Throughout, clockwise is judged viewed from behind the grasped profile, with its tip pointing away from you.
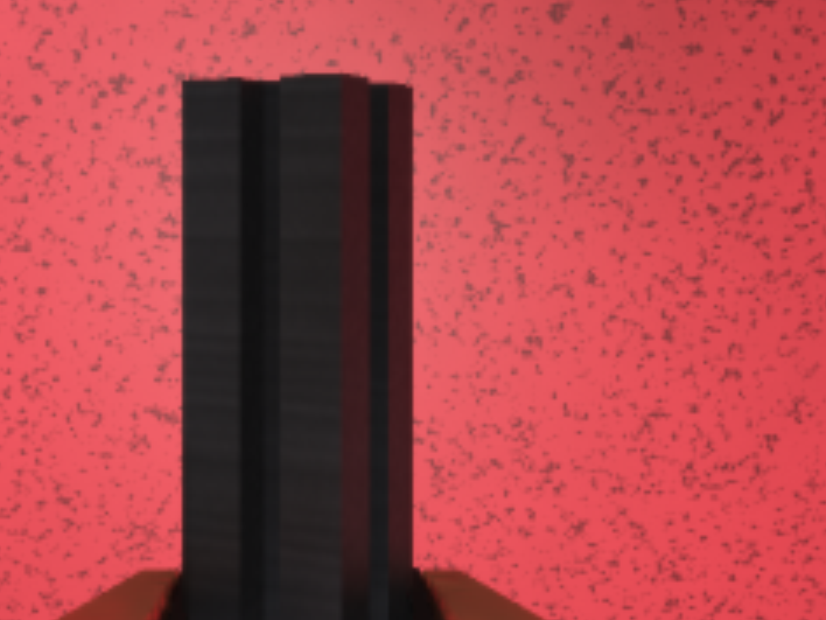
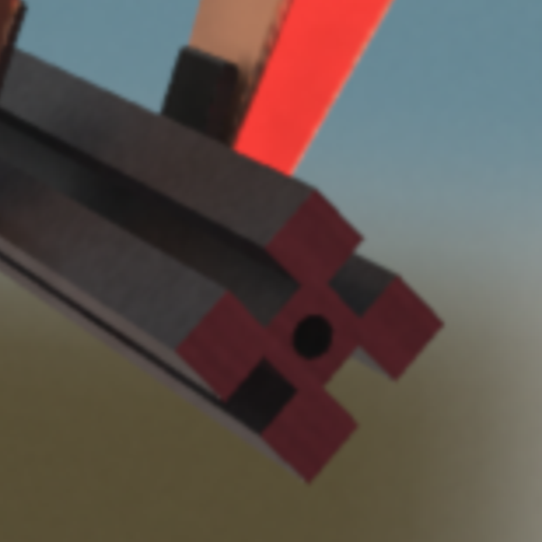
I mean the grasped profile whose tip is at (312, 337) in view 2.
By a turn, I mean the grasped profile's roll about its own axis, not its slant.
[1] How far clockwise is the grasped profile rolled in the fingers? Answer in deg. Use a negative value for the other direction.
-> -27
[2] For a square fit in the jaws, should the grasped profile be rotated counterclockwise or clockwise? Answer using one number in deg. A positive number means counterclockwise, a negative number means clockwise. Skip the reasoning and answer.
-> -27
